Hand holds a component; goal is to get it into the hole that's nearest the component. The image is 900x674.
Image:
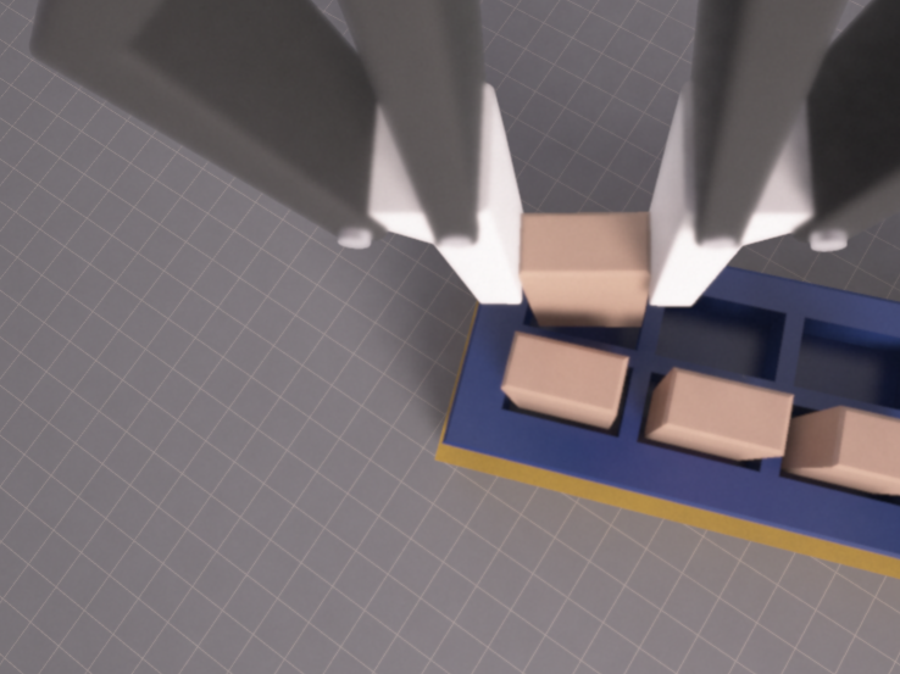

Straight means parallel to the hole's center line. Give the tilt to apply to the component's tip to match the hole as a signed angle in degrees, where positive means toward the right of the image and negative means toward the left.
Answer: -2.0°

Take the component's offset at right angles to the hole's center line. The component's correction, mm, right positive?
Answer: -0.8 mm

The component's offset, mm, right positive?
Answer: 0.8 mm

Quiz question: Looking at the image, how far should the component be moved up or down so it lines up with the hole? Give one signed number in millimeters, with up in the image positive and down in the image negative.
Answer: +1.0 mm

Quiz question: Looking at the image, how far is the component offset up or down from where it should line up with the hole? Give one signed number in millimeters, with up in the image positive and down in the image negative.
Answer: -1.0 mm

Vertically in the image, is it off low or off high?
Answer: Low

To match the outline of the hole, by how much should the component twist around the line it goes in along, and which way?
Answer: Clockwise, 12.1°.

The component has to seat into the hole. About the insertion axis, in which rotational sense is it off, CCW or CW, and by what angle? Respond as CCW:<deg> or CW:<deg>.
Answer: CCW:12.1

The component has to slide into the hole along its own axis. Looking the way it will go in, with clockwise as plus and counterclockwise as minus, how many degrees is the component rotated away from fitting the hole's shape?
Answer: -12.1°
